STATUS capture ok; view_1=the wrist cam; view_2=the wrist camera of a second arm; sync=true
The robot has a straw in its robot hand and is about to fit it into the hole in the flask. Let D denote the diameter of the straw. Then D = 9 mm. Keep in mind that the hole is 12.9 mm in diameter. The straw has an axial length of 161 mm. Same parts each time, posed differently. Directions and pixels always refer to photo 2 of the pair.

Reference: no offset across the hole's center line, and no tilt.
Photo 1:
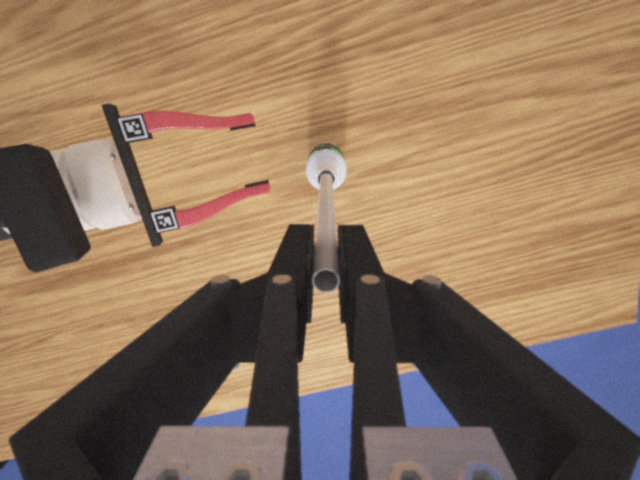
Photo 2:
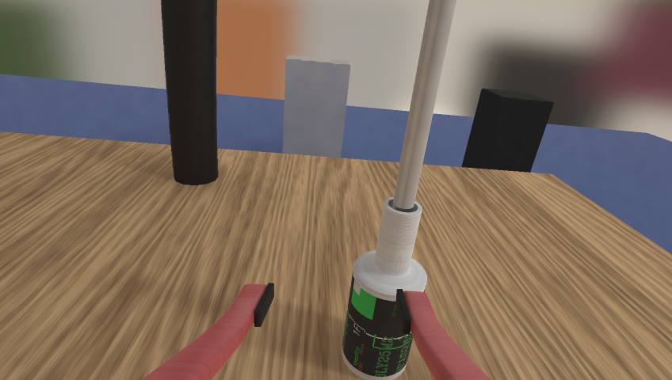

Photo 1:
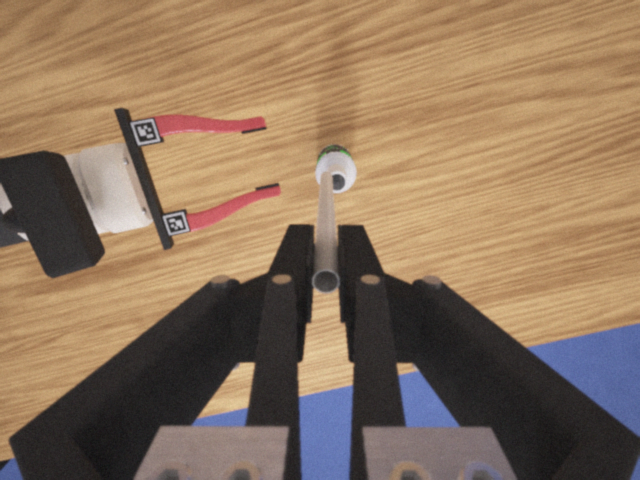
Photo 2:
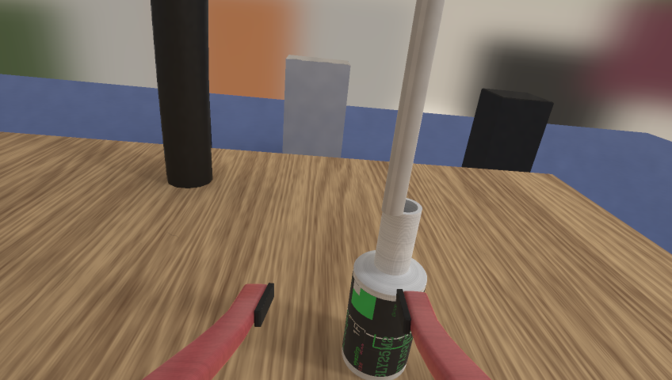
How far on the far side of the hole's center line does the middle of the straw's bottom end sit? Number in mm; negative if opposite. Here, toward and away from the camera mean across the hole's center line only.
-8.2
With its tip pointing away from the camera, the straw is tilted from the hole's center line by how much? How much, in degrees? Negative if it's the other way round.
0
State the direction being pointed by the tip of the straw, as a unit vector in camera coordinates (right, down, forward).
[-0.10, 0.90, 0.43]

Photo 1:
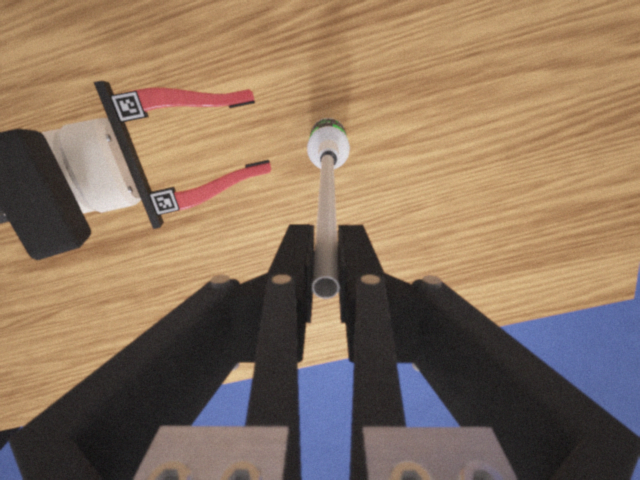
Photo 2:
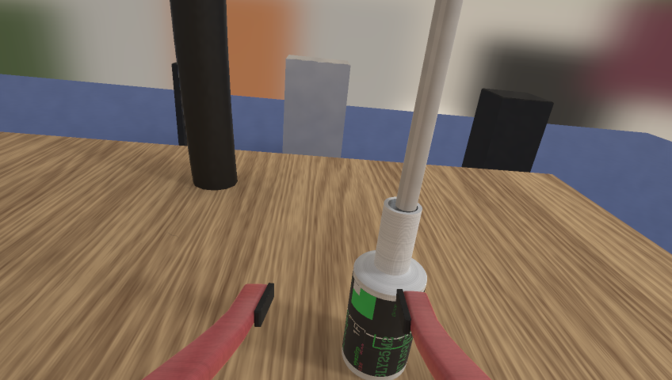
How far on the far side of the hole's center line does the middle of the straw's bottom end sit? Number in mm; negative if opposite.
-0.9
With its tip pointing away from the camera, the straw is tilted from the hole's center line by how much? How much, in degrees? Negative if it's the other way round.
0
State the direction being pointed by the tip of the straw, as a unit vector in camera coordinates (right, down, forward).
[-0.11, 0.89, 0.43]

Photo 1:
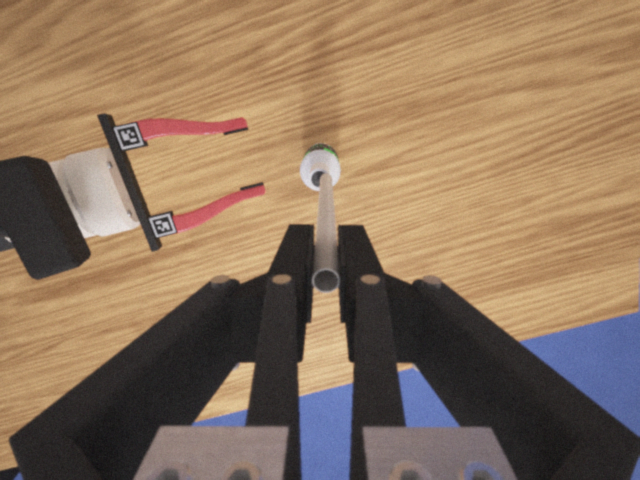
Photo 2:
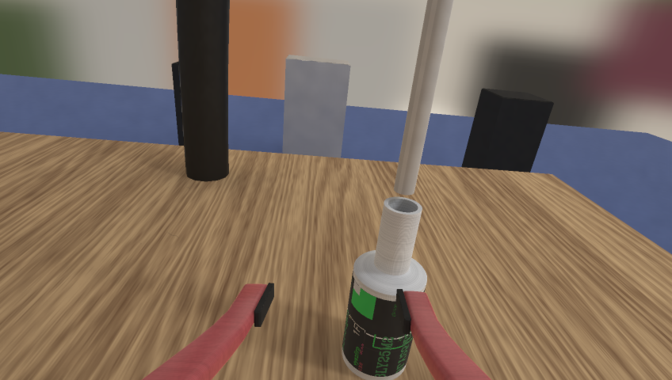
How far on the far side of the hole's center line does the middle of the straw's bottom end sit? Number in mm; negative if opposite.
5.2
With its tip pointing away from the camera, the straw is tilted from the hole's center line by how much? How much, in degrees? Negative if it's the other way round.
0
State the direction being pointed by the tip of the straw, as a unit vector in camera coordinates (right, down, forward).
[-0.10, 0.90, 0.43]

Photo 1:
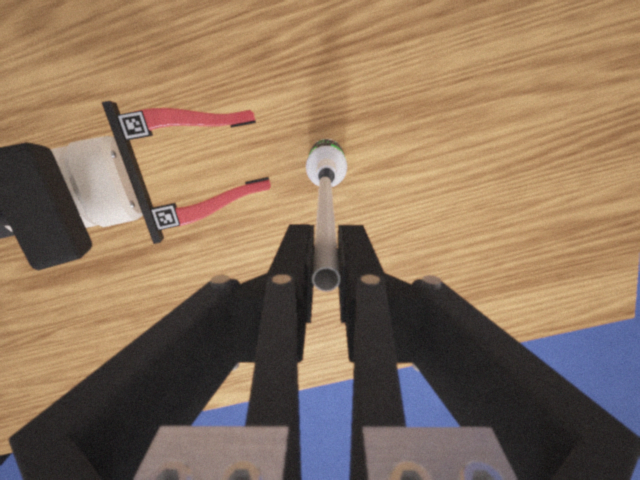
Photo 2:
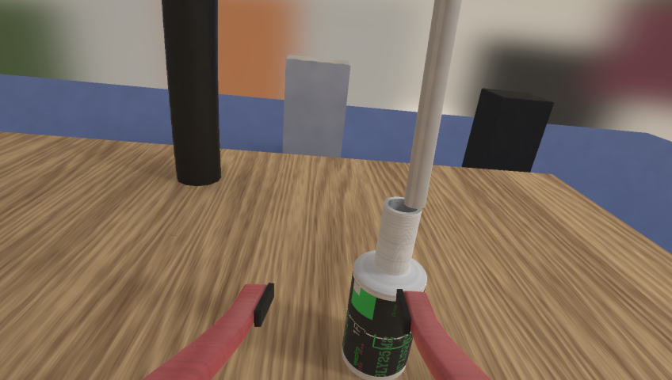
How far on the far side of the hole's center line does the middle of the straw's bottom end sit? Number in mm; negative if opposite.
-0.9
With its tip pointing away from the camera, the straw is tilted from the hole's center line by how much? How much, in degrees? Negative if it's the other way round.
0
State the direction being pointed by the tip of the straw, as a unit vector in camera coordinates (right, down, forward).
[-0.07, 0.91, 0.41]
